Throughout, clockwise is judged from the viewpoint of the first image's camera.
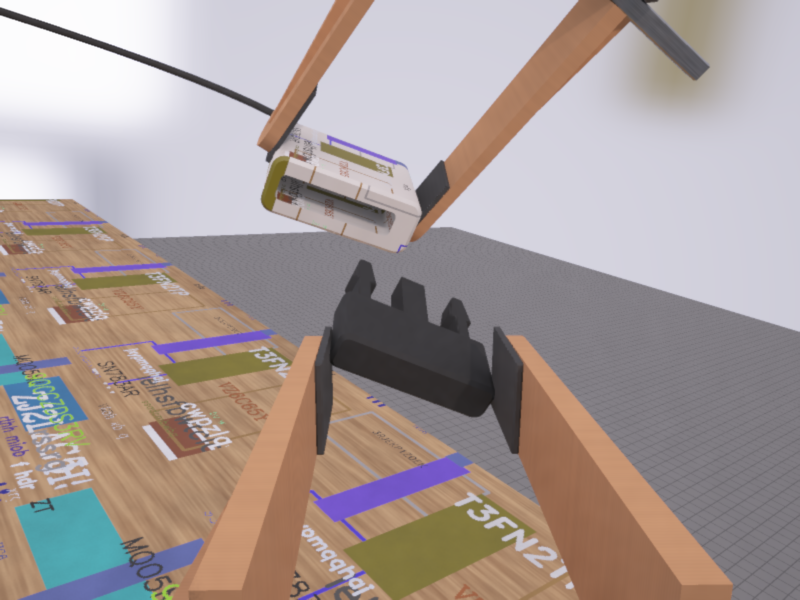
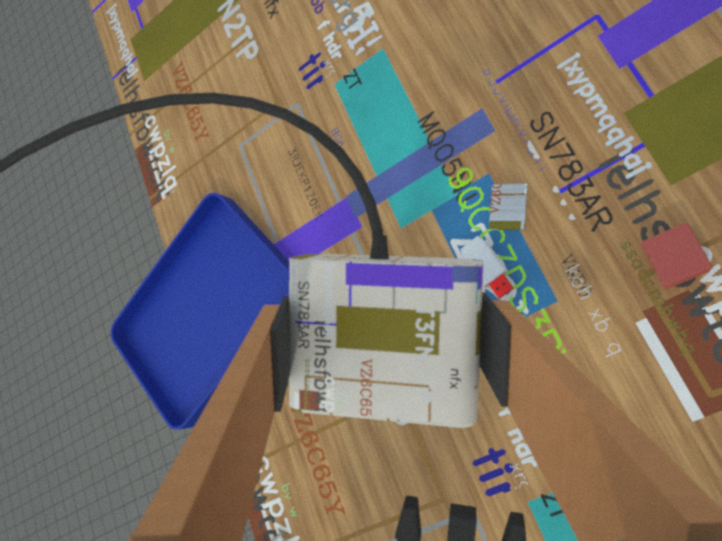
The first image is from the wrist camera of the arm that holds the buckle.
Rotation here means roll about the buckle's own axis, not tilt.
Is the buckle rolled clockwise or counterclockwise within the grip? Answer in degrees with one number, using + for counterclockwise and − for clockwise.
-25
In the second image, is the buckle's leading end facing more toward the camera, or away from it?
toward
